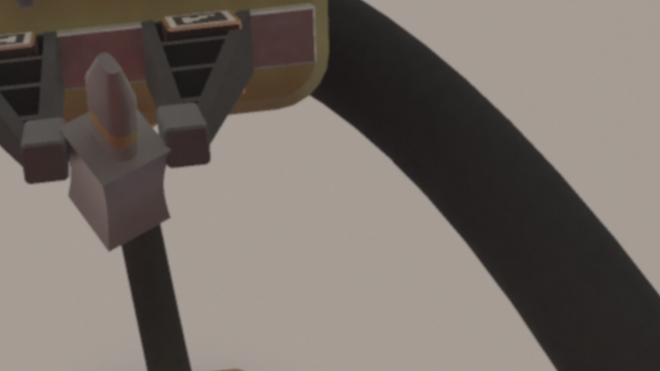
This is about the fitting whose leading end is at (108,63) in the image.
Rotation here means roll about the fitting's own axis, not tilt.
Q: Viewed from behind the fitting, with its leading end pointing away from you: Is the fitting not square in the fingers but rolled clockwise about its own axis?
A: Yes
